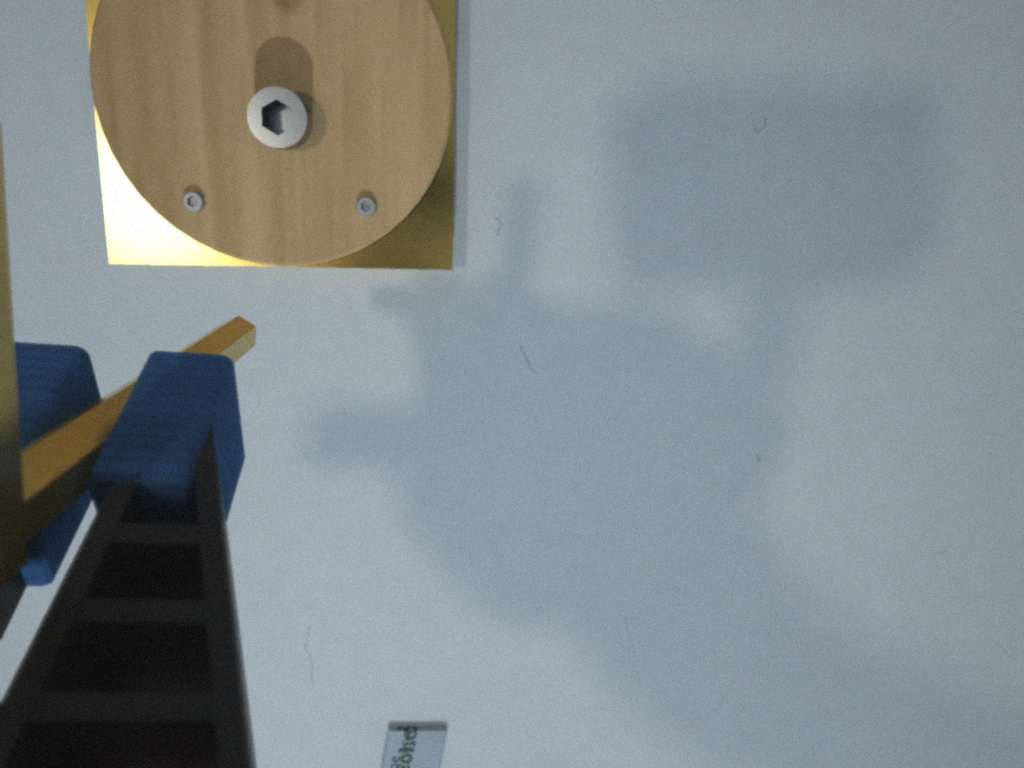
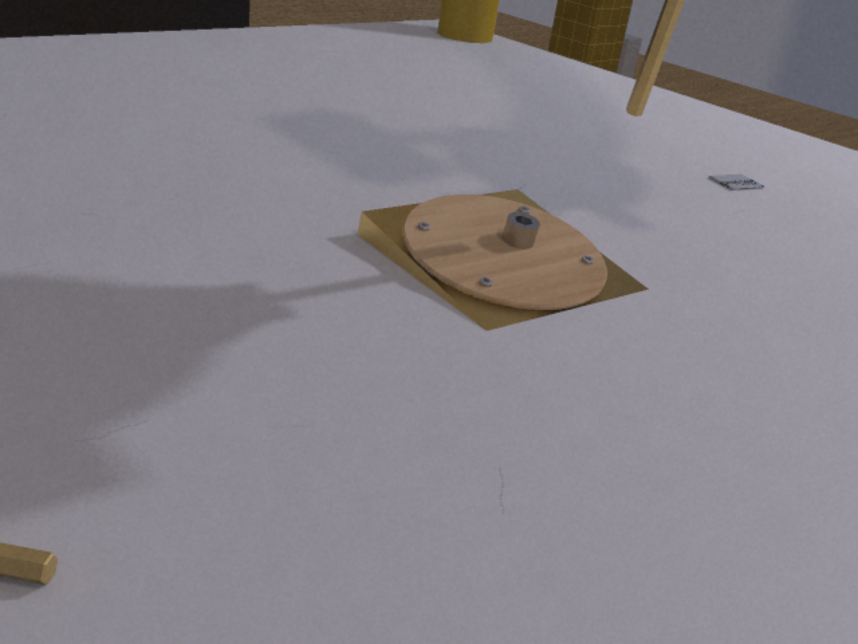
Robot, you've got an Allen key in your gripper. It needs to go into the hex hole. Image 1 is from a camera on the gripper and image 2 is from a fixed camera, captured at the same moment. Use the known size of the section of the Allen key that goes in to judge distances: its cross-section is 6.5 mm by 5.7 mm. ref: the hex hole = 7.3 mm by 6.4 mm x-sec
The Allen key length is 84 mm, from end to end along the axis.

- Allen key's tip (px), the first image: x=239, y=333
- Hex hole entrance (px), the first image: x=277, y=117
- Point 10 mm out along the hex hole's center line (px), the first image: x=268, y=112
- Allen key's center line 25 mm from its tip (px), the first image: x=197, y=364
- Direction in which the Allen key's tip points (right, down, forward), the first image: [-0.11, -0.24, 0.97]
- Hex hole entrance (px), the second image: x=523, y=220
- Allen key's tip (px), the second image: x=633, y=113
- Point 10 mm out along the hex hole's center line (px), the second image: x=530, y=196
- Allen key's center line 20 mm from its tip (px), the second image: x=652, y=61
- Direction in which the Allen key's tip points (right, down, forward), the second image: [-0.21, 0.79, 0.57]
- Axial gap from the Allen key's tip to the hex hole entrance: 40.7 mm
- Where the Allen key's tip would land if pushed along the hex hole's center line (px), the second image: x=599, y=209
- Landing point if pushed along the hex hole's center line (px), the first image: x=279, y=302
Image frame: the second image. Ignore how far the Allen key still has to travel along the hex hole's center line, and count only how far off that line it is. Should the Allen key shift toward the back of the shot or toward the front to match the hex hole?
Toward the front
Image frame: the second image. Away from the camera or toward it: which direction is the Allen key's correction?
Toward the camera.
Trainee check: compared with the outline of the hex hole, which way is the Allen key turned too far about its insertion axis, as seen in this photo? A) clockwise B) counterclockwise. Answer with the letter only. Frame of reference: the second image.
A
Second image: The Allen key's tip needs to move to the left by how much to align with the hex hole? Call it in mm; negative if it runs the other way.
26.2
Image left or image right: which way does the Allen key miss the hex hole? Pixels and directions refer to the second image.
Image right
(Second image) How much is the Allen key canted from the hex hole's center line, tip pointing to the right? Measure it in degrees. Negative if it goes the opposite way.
-1
